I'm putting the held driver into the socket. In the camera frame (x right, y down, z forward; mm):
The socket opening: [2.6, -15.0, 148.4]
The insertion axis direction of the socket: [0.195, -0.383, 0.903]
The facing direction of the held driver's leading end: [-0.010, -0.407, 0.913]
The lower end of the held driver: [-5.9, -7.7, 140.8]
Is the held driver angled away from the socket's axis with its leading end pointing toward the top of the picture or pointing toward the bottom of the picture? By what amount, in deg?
1° up

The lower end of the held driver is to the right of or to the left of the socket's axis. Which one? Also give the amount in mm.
6.4 mm left

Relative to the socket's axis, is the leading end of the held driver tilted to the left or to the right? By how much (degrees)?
12° left

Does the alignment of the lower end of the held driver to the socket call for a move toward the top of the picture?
yes
